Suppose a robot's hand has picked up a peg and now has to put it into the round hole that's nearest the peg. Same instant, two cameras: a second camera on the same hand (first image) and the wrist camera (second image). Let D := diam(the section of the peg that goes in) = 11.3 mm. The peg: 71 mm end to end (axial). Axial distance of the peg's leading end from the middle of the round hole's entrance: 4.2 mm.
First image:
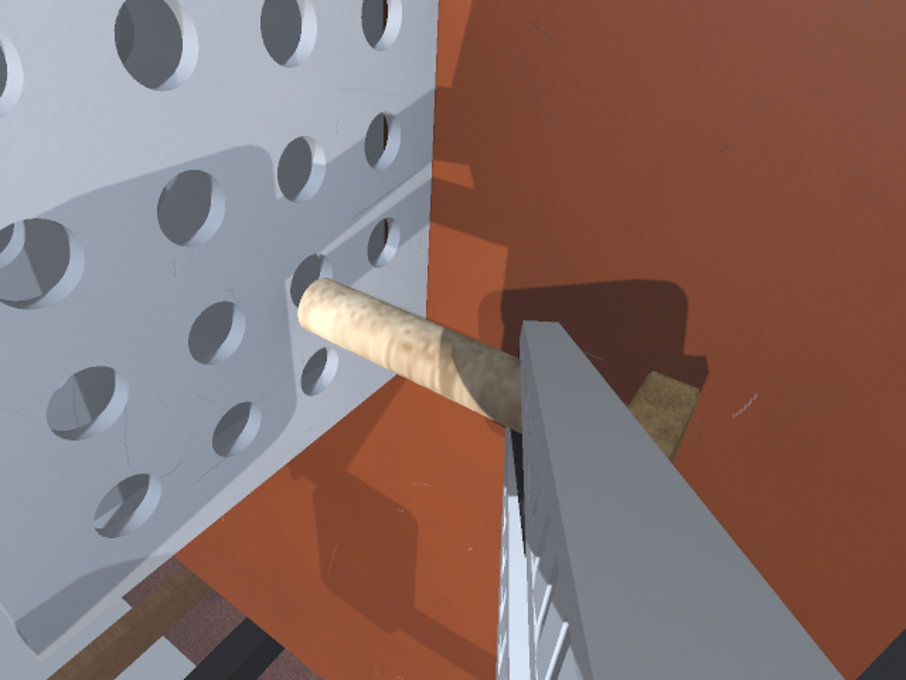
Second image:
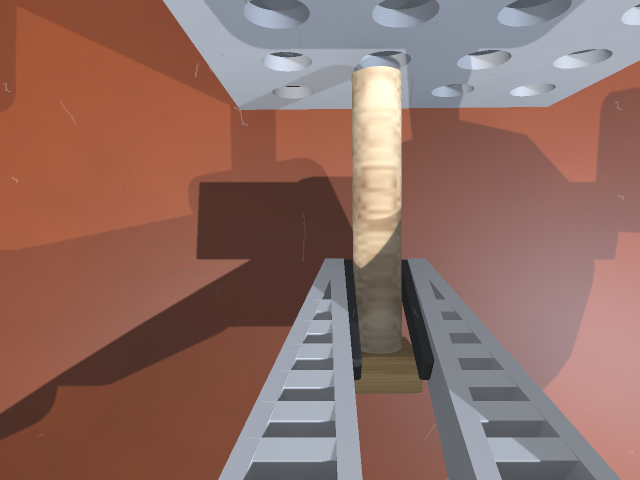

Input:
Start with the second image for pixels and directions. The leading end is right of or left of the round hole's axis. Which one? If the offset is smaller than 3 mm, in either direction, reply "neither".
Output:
neither
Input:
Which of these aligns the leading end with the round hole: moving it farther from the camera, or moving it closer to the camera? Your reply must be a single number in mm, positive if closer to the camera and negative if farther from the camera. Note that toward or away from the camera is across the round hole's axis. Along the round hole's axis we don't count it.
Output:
-3.1
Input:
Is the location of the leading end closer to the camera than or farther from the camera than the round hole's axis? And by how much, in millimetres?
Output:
Closer, 3.1 mm
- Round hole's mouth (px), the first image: (312, 282)
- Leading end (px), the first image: (318, 304)
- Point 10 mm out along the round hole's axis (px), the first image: (349, 298)
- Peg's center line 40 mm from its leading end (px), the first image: (491, 382)
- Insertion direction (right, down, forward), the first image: [-0.83, -0.36, 0.42]
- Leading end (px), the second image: (376, 75)
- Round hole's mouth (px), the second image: (385, 61)
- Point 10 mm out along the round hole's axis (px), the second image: (385, 104)
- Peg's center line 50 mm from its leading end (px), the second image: (377, 291)
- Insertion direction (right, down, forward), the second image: [-0.01, -1.00, -0.04]
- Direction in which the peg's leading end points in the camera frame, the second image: [-0.01, -1.00, -0.04]
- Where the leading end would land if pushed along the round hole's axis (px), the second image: (376, 56)
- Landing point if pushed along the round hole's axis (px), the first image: (303, 297)
